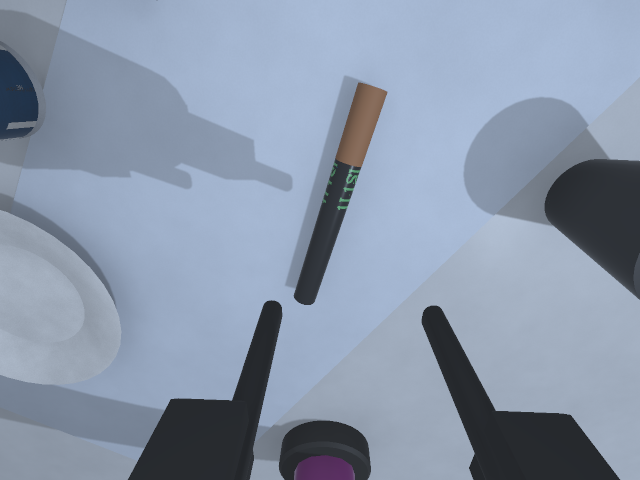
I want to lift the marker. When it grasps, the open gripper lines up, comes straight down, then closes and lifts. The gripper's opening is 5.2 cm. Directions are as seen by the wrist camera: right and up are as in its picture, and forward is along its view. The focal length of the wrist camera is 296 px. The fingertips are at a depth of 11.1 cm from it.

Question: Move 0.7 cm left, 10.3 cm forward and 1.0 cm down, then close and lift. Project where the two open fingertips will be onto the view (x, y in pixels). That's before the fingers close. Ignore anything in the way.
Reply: (290, 289) and (362, 292)

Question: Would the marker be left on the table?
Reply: No

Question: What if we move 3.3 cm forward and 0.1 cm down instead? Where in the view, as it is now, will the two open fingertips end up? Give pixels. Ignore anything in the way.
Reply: (291, 296) and (398, 300)

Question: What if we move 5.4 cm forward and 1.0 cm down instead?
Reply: (294, 306) and (387, 309)
